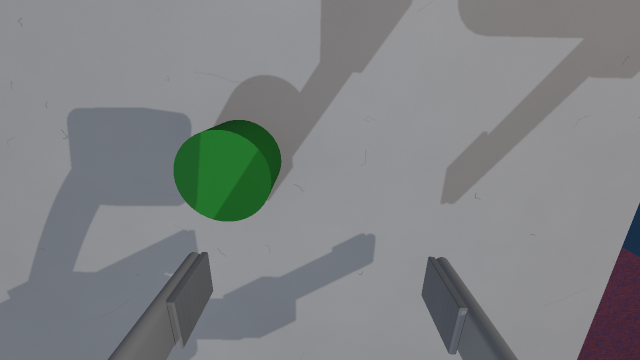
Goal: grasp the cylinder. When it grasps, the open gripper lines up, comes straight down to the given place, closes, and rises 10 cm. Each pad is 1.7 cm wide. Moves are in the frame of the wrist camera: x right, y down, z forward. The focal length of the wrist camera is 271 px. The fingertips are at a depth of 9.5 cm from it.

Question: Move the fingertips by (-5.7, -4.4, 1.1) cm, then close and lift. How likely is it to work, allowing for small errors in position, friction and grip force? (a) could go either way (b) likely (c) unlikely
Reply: c
